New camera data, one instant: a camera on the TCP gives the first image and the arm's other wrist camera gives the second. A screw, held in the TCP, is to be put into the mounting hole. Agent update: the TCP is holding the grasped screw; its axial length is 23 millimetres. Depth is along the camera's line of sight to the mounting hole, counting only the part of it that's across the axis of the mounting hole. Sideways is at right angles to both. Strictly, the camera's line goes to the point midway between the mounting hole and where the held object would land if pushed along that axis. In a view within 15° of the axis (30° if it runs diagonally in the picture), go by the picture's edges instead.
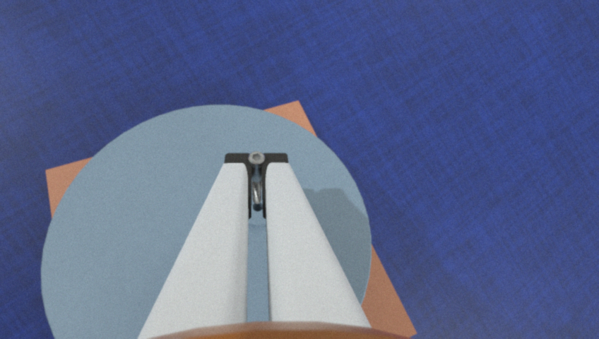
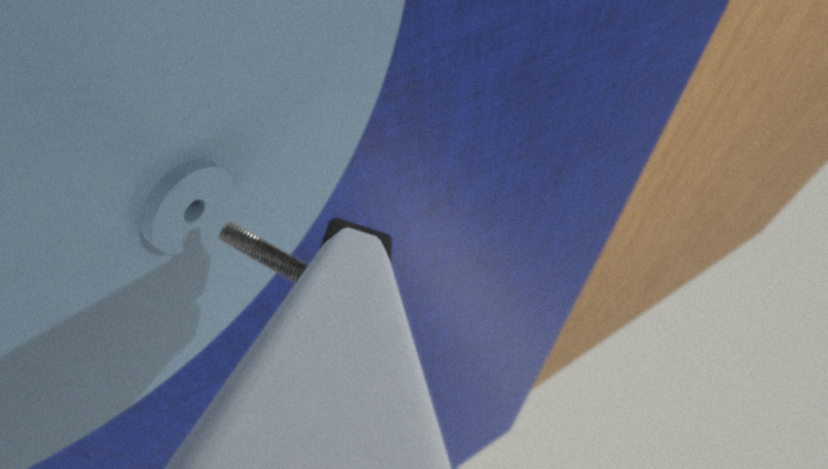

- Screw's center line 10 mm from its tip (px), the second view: (290, 267)
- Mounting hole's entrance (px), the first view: (257, 206)

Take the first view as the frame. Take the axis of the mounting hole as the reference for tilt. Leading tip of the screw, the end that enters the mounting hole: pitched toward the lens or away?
Toward the lens
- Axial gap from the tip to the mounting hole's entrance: 5.4 mm
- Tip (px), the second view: (225, 230)
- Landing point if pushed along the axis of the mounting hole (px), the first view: (257, 206)
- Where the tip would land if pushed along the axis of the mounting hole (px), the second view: (196, 210)
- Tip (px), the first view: (256, 200)
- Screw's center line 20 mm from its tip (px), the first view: (256, 163)
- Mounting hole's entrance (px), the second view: (195, 211)
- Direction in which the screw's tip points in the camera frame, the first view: [-0.09, 0.59, 0.80]
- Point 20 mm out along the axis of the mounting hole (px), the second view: (312, 291)
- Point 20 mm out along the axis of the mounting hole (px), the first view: (257, 180)

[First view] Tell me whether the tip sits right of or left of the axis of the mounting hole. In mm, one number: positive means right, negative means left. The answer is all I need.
-0.2

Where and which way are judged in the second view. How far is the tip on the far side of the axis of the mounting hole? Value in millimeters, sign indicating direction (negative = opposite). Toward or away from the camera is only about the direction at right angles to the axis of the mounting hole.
-0.1
